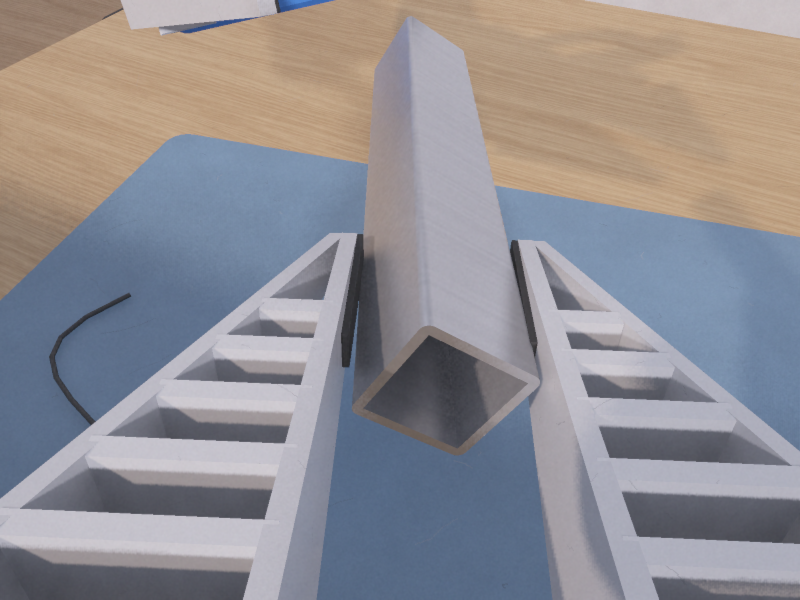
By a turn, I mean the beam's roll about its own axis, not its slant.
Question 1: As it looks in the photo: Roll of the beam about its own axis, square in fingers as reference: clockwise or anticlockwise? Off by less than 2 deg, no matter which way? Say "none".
clockwise

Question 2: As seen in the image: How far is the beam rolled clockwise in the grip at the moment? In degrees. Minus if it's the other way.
31

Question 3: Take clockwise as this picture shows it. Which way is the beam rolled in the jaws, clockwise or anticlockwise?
clockwise

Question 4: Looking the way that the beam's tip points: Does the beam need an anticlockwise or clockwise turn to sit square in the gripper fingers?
anticlockwise
